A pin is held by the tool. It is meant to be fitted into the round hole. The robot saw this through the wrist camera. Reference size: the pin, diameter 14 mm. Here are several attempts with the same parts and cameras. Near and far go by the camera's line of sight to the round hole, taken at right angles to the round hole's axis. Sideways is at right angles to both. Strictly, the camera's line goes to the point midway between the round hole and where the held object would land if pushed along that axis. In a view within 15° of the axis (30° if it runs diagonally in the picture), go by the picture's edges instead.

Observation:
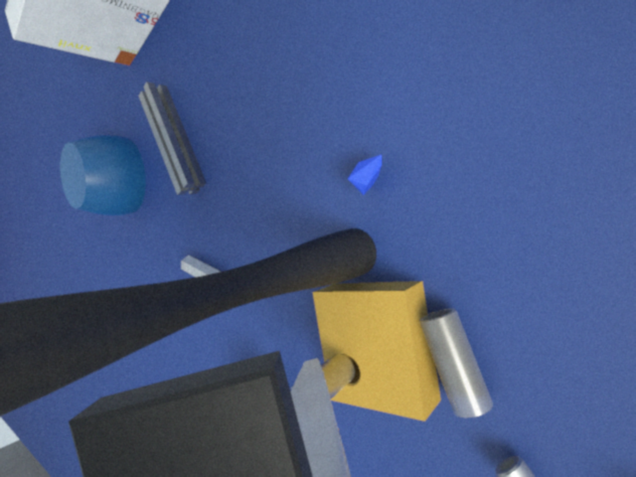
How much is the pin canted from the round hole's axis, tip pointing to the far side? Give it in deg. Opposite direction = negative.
2.2
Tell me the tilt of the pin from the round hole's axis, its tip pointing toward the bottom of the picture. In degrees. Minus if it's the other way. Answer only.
-3.0
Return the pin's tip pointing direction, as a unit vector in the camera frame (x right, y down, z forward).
[0.57, -0.15, 0.81]

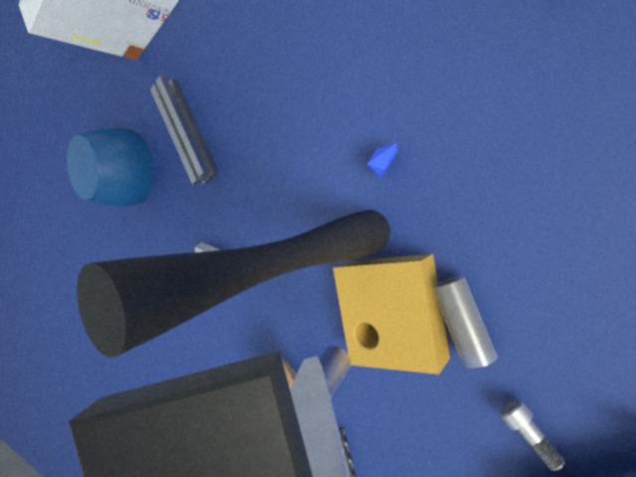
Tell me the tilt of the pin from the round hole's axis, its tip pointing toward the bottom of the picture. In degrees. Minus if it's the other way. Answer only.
-13.1
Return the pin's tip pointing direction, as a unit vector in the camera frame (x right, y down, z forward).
[0.46, -0.37, 0.81]
